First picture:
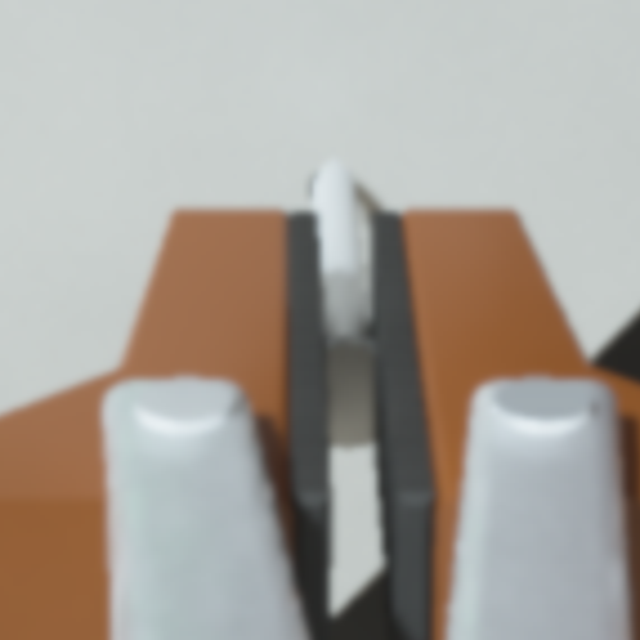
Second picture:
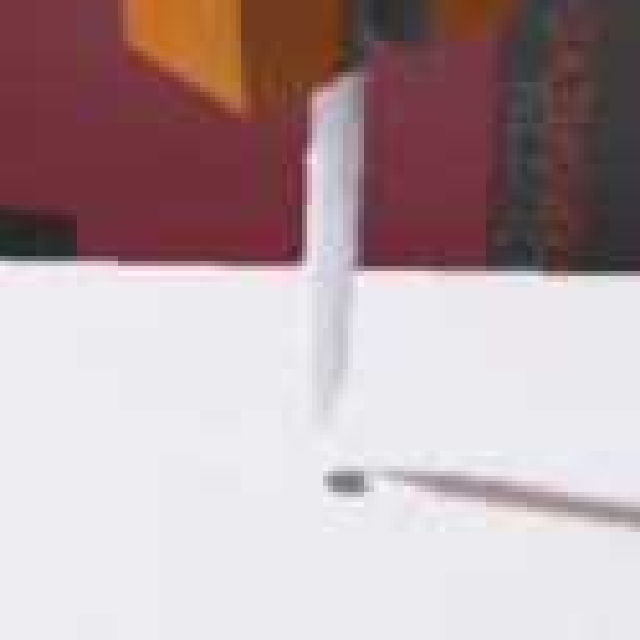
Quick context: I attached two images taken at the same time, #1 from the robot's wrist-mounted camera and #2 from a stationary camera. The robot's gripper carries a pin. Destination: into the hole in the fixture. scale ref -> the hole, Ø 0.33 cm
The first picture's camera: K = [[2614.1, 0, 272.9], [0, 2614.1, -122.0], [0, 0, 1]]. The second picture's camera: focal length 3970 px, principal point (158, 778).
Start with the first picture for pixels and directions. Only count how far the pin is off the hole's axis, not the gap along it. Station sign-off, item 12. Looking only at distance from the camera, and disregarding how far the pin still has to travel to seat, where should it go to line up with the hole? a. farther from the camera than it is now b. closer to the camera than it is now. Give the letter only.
a
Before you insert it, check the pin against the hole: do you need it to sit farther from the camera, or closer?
Farther
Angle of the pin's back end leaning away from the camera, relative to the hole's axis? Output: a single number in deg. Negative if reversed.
+2
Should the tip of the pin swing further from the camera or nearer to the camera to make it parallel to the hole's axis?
further
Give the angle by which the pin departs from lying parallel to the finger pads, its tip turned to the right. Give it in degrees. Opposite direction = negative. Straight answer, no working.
0
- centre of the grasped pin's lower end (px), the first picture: (333, 161)
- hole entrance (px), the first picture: (331, 189)
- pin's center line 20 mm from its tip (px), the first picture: (341, 280)
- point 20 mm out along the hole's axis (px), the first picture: (337, 297)
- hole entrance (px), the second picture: (350, 481)
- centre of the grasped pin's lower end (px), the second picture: (321, 427)
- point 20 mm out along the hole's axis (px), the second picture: (356, 193)
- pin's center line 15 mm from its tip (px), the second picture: (332, 216)
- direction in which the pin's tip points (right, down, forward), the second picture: [-0.02, 0.79, 0.61]
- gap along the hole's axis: 2.5 mm
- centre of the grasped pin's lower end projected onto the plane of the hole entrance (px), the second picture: (321, 461)
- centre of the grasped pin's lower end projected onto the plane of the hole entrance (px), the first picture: (333, 150)
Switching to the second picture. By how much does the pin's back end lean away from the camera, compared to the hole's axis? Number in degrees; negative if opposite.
-2
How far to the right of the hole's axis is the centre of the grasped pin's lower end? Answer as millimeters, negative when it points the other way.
-1.8
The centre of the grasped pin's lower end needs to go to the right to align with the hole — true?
yes
